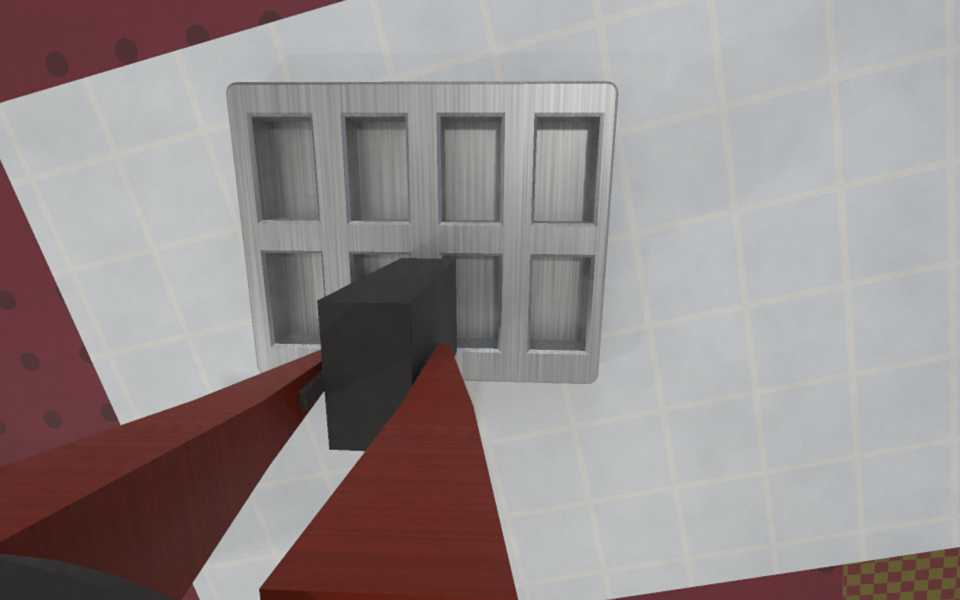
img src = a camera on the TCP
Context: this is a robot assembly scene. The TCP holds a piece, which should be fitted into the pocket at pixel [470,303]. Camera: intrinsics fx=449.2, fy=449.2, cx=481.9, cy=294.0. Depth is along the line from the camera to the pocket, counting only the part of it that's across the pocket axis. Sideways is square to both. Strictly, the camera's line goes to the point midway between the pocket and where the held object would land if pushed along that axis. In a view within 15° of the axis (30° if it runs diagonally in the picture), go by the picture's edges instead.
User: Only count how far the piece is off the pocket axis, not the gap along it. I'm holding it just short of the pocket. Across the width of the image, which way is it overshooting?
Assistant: To the left.
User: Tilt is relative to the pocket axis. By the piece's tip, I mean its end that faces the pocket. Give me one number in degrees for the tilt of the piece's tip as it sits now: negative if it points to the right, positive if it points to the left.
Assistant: -2°
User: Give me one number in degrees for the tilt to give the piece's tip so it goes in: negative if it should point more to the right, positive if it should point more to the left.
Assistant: +2°
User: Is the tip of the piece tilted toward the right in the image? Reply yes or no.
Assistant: yes
